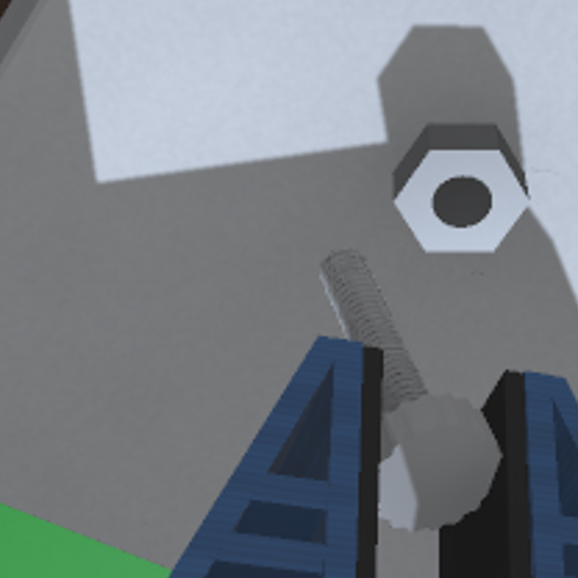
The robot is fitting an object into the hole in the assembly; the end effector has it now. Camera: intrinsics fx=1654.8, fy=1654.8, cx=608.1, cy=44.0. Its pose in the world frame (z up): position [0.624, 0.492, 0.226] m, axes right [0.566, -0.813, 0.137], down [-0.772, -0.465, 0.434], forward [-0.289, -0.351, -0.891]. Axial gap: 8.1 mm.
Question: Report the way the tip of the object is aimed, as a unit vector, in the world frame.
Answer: [-0.10, 0.24, -0.97]

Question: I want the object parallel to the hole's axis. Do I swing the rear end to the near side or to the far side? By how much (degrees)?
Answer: 3° to the near side

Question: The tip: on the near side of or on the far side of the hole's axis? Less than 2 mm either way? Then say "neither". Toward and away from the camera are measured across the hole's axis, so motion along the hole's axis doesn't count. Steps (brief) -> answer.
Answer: Tip at (341, 265), hole at (462, 201)
Gap along the axis ≈ 8.1 mm
Pushed straight in, it lands at (342, 214)
Its miss has a component of 5.3 px to the far side
Scale that way ≈ 9.79 px/mm
Offset = 5.3 / 9.79 = 0.5 mm
Answer: neither

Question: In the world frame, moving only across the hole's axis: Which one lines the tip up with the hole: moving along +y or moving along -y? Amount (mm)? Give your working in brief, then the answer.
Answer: Move right ≈ 10.5 mm, along [0.56, -0.83, 0.00]
Move to the far side ≈ -0.5 mm, along [-0.83, -0.56, 0.00]
y: 10.5 × -0.83 + -0.5 × -0.56 = -8.4 mm
Answer: 8.4 mm -y

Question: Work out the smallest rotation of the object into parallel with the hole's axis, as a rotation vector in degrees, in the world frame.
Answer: [-14, -6, 0]

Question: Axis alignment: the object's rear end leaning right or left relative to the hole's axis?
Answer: Right
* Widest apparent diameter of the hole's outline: 61 px
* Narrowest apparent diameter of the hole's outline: 51 px
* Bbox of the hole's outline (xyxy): [432, 175, 492, 227]
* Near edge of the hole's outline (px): (461, 175)
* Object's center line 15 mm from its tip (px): (391, 376)
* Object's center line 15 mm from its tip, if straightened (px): (340, 376)
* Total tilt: 15°
